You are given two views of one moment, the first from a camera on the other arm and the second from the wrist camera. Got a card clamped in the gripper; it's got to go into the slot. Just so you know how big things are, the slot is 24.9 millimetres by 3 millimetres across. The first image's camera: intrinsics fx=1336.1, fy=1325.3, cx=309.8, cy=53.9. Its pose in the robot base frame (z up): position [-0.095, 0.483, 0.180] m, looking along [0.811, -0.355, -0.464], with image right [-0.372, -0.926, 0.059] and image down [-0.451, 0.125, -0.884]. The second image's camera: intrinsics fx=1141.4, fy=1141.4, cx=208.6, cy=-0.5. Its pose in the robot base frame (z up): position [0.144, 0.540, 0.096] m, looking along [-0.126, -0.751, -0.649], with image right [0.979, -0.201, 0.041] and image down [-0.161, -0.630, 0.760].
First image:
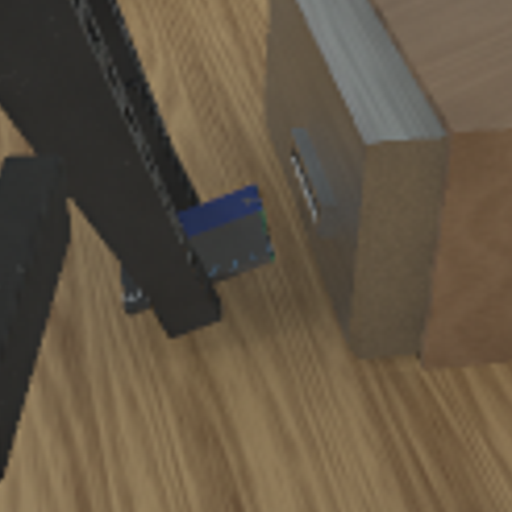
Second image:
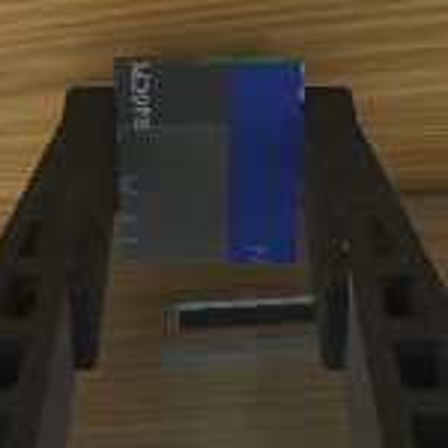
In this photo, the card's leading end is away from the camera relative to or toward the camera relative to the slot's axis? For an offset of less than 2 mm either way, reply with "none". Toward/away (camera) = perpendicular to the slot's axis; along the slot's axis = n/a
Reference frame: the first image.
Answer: toward
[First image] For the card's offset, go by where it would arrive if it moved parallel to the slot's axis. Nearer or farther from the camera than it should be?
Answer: nearer
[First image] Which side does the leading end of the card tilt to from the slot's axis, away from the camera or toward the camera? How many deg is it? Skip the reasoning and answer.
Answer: toward, 16 degrees
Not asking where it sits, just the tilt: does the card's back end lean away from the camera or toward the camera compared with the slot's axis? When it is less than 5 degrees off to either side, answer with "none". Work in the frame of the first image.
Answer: away
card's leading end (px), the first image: (265, 220)
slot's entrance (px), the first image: (304, 181)
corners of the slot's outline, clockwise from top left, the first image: (292, 145), (317, 208), (316, 220), (291, 156)
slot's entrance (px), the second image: (265, 312)
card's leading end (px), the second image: (209, 258)
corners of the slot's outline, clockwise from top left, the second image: (178, 307), (350, 298), (353, 317), (179, 327)
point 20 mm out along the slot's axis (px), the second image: (265, 245)
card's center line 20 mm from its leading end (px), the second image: (209, 138)
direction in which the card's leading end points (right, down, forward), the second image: [0.00, 0.89, 0.45]
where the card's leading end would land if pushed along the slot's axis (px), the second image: (211, 290)
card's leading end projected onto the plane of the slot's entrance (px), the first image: (310, 217)
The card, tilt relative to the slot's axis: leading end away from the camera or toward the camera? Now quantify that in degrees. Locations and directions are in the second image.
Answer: toward, 23 degrees
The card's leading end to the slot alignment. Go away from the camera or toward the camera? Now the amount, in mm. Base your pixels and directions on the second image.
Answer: toward, 3.8 mm
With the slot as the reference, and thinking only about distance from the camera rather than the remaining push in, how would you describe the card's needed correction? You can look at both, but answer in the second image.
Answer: Closer to the camera
